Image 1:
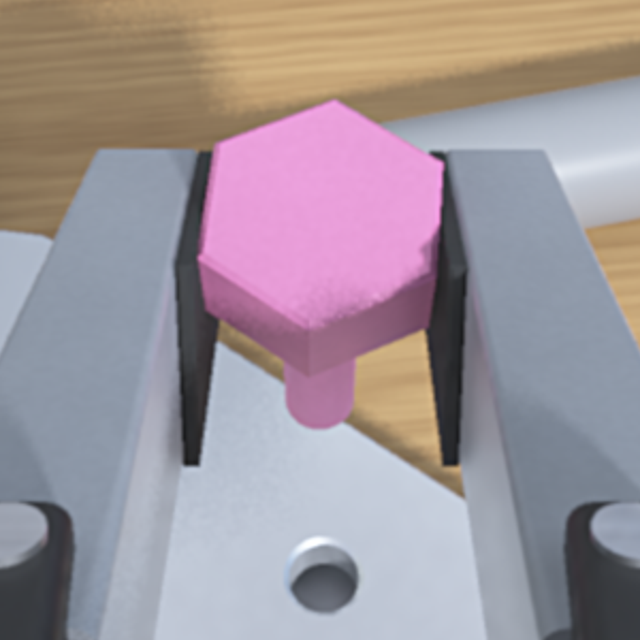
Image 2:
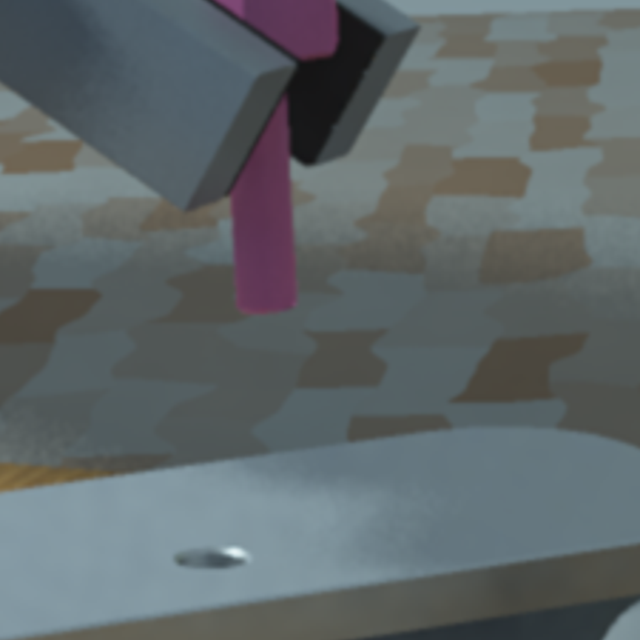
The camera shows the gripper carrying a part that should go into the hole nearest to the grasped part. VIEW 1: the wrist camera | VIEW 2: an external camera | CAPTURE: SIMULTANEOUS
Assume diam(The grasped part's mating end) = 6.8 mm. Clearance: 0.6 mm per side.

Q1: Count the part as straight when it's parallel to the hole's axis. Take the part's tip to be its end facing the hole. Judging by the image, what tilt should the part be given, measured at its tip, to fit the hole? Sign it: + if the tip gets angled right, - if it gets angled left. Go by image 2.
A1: -3°
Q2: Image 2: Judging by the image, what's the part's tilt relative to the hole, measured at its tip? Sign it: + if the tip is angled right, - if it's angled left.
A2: 3°
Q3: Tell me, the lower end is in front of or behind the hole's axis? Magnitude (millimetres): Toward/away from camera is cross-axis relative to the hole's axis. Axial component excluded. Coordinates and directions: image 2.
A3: In front, 2.9 mm
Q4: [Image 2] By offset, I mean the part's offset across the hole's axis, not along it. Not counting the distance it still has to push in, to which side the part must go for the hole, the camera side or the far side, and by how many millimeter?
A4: To the far side, 2.9 mm.
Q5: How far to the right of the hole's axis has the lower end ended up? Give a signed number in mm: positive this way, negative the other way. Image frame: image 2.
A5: 6.3
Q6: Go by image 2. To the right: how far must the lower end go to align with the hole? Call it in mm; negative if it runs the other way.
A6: -6.3
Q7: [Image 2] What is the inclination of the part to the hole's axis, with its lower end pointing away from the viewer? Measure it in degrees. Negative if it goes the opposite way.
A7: -1
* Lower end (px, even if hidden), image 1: (319, 399)
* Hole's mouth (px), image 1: (323, 576)
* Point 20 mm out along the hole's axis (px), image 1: (323, 506)
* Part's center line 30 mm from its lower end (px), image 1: (321, 253)
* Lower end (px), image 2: (267, 308)
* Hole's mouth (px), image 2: (212, 558)
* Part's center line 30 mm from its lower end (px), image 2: (251, 40)
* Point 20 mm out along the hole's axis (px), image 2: (211, 391)
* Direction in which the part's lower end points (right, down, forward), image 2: [0.12, 0.95, 0.30]
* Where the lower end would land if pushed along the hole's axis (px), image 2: (267, 564)
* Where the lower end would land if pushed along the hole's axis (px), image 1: (320, 518)
